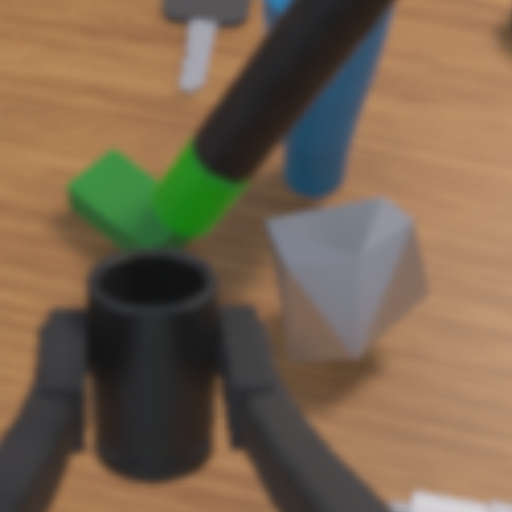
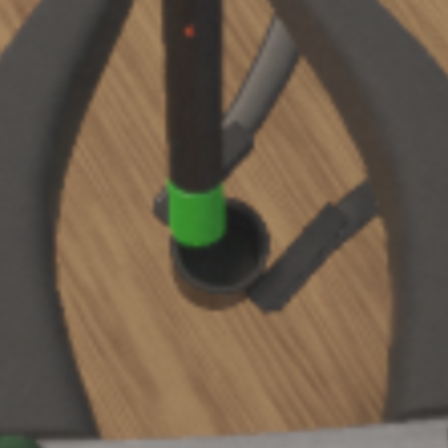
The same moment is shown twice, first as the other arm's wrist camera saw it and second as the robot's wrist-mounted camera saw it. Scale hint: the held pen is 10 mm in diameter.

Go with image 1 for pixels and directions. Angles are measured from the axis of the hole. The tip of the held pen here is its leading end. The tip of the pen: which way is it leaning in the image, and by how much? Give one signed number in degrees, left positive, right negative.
25°
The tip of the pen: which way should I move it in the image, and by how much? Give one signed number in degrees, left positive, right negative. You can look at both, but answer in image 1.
-25°
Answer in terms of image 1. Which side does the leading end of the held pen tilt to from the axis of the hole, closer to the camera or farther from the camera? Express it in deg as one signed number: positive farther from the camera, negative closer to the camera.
25
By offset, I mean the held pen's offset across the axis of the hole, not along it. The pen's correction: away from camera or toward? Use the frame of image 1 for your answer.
Toward the camera.
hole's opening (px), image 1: (152, 277)
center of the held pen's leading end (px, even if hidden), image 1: (180, 211)
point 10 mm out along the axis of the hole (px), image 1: (151, 215)
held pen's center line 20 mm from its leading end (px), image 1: (245, 126)
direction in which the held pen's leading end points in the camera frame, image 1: [-0.37, 0.47, 0.80]
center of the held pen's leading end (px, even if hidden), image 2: (197, 229)
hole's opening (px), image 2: (220, 244)
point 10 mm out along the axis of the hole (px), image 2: (221, 236)
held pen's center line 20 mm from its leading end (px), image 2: (195, 149)
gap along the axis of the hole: 10 mm
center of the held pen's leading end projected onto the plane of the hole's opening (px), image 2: (196, 238)
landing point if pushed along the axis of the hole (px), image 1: (180, 269)
